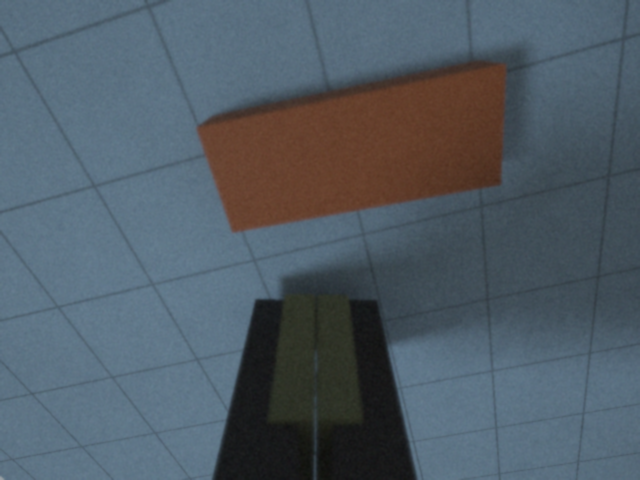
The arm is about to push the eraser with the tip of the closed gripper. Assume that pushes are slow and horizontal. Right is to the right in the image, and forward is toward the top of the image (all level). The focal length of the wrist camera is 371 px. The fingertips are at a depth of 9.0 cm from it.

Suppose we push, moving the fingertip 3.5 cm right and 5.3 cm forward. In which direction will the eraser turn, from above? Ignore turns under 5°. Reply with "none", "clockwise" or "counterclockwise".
counterclockwise

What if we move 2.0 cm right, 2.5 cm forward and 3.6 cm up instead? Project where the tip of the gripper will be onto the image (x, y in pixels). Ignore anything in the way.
[475, 388]

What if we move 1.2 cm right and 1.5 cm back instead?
[361, 378]
